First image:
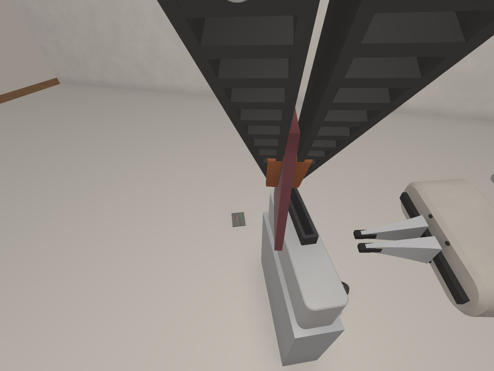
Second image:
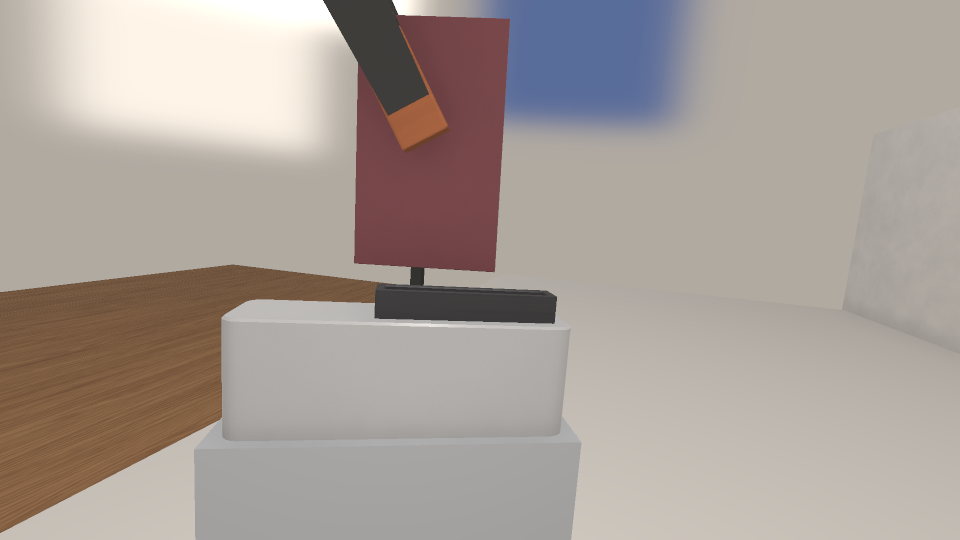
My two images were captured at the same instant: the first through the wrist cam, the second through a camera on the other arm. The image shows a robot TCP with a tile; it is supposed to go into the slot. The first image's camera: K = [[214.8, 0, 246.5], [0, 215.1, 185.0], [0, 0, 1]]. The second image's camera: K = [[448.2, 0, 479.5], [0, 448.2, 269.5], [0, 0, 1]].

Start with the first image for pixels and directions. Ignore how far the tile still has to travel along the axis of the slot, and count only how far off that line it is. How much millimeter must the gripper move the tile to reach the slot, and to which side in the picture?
16 mm to the right

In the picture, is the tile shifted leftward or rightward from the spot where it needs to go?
It's shifted leftward.

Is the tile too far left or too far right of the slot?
left

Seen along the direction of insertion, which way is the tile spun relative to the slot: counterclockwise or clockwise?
It's spun clockwise.

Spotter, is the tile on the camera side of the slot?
Yes

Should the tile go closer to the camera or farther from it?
Farther
